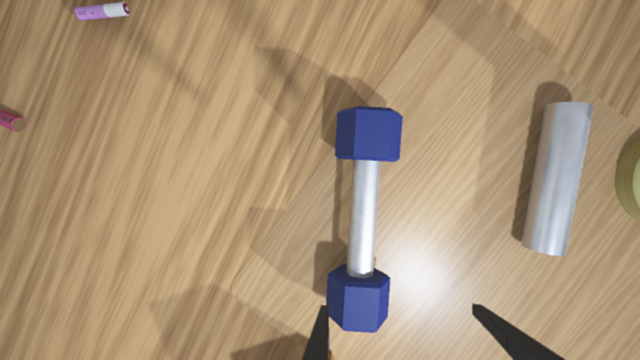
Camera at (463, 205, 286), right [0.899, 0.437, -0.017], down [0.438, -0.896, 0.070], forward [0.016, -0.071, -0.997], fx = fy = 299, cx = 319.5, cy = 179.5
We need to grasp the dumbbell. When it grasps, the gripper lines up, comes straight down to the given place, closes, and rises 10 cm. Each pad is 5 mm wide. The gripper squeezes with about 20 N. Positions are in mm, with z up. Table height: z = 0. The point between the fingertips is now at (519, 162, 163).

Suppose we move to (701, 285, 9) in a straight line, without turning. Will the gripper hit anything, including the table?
Yes.
